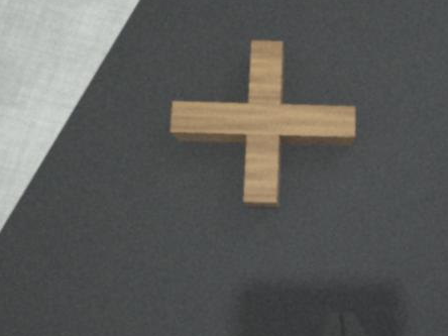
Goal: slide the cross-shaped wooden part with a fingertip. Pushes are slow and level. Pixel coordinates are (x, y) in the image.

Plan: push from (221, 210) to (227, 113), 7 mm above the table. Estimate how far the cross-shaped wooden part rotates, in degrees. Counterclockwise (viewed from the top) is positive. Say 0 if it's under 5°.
-18

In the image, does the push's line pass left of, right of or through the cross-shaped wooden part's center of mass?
Left of it

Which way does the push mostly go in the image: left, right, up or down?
up
